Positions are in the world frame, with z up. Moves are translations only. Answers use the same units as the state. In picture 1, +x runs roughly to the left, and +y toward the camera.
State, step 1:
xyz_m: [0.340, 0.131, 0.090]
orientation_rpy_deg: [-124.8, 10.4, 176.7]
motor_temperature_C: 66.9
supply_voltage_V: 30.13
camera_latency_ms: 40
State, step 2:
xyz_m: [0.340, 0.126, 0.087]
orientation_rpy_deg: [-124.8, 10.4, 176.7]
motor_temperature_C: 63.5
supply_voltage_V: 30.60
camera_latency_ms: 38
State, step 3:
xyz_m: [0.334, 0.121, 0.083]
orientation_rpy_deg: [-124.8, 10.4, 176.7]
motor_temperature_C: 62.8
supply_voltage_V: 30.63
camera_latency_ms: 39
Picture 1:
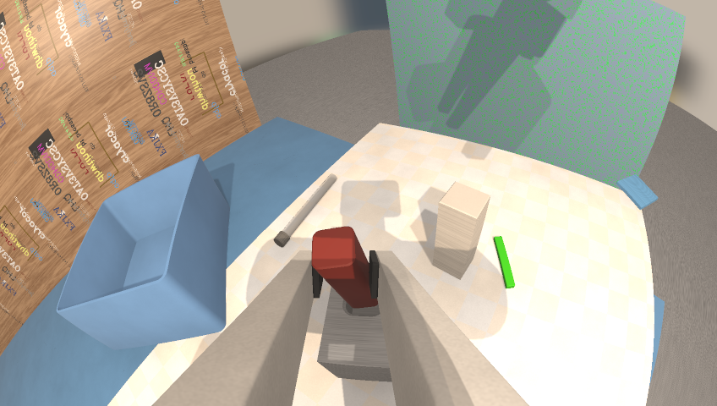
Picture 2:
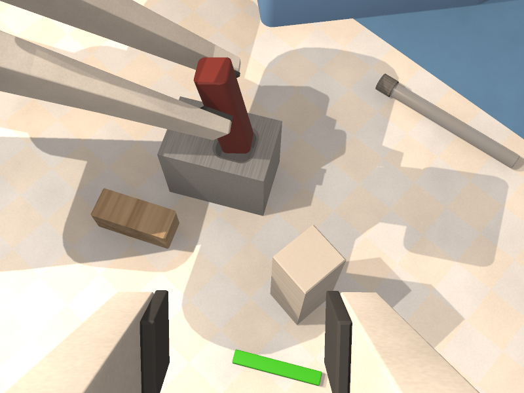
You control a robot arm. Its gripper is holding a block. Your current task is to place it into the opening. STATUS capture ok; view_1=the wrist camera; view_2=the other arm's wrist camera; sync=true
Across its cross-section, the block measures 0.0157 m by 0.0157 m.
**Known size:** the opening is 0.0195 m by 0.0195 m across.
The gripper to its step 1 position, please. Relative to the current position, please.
[0.006, 0.010, 0.007]

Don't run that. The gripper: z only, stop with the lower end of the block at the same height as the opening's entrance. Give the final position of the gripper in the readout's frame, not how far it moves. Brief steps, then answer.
Now at [0.334, 0.121, 0.083]
Move by [0.000, 0.000, -0.002]
x: 0.334 + 0.000 = 0.334
y: 0.121 + 0.000 = 0.121
z: 0.083 - 0.002 = 0.081
So: [0.334, 0.121, 0.081]

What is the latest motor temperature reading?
62.8 C
